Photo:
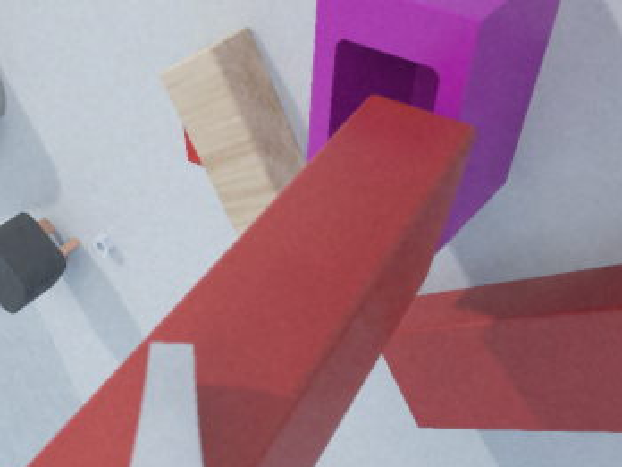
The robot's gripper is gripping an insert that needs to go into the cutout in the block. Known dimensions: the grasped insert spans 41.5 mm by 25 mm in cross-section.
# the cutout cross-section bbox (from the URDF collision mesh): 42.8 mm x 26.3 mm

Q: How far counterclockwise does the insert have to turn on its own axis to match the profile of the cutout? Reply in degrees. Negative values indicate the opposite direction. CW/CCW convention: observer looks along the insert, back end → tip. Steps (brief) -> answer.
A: Across its tip, its midline runs from (349, 177) to (449, 212)
Matched to the cutout, that would run from (349, 181) to (450, 209)
So it's rolled about 4° clockwise
So: 4

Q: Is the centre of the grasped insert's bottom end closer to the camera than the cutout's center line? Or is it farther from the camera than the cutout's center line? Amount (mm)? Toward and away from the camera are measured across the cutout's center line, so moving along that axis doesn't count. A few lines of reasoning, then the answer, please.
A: Tip at (398, 195), cutout at (374, 144)
Gap along the axis ≈ 6.0 mm
Pushed straight in, it lands at (411, 183)
Its miss has a component of 5.1 px closer to the camera
Scale that way ≈ 3.44 px/mm
Offset = 5.1 / 3.44 = 1.5 mm
So: 1.5 mm closer

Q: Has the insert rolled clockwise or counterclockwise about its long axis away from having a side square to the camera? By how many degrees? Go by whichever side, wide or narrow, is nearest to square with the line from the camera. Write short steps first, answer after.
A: Across its tip, its midline runs from (349, 177) to (449, 212)
Square to the camera, that would run from (355, 163) to (441, 226)
So it's rolled about 18° counterclockwise
So: 18° counterclockwise

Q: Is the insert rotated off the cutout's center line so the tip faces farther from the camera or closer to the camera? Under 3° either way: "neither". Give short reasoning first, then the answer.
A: Tip at (398, 195)
50 mm back along its center line: (311, 315)
If it were straight, that would be at (270, 311)
The difference has a component of 26.0 px closer to the camera
At about 3.1 px/mm, that's 26.0 / 3.1 = 8.4 mm
Its back end leans asin(8.4 / 50) = 10° that way, so its tip points farther from the camera
So: Farther
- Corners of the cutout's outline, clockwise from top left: (336, 36), (441, 70), (408, 238), (322, 201)
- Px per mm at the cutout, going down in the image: 4.3
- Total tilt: 12°
